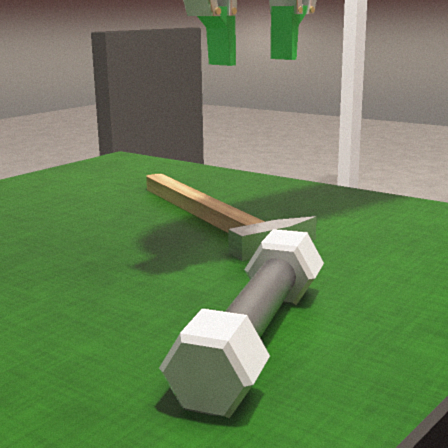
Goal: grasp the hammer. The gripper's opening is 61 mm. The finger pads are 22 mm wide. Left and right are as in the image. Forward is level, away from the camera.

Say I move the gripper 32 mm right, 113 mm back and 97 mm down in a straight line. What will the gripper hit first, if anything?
Nothing
